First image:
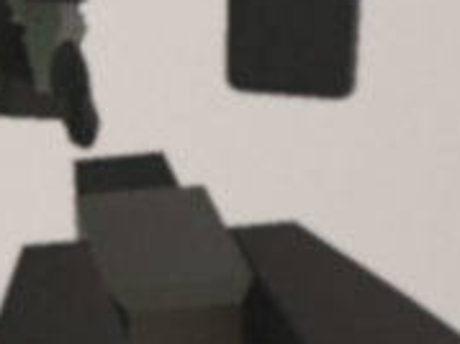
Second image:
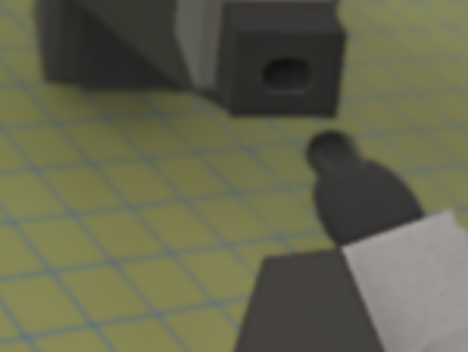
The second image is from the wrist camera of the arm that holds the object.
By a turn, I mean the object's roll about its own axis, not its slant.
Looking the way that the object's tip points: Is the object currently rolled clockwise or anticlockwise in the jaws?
anticlockwise
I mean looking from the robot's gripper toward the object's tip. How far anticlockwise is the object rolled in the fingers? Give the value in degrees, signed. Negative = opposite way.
11
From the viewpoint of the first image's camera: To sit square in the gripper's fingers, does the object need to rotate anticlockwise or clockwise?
anticlockwise
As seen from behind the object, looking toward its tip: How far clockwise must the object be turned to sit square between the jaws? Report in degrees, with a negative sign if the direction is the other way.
11
